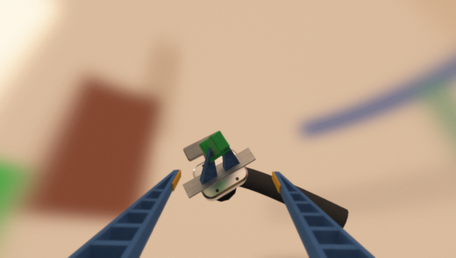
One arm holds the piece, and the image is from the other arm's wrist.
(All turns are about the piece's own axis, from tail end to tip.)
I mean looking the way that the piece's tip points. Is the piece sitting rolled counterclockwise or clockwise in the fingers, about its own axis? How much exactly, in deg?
5° clockwise
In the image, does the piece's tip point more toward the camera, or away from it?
Toward
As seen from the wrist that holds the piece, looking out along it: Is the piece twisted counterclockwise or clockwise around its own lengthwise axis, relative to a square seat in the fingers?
Clockwise
